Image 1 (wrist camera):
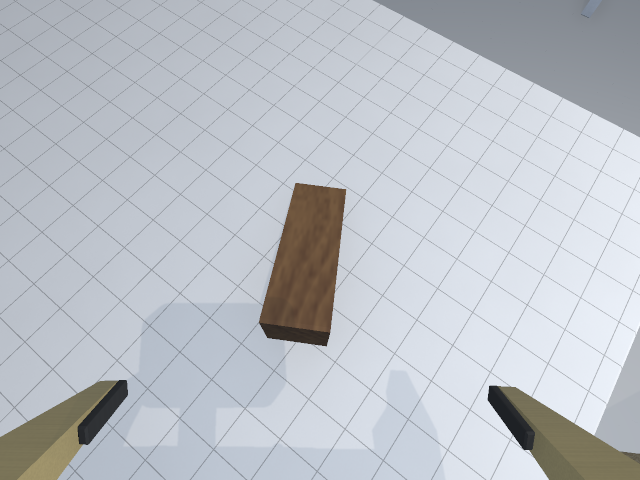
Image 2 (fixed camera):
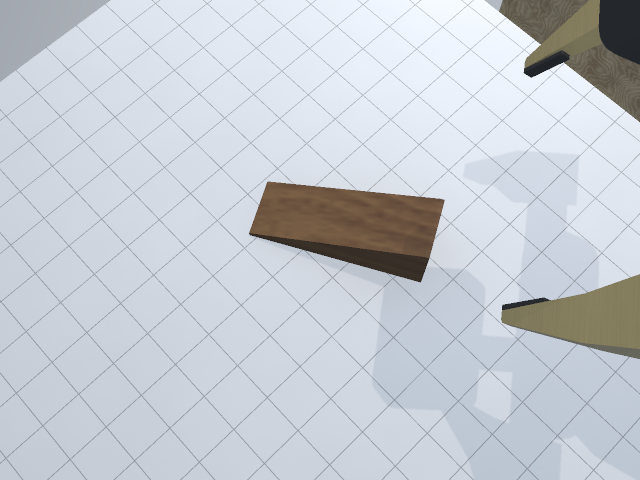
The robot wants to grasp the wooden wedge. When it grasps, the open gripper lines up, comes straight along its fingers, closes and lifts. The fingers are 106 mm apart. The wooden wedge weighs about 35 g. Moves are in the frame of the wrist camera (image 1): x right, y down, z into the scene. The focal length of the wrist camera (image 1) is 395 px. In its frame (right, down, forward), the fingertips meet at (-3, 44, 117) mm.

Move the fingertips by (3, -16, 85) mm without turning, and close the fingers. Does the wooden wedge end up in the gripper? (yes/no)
yes
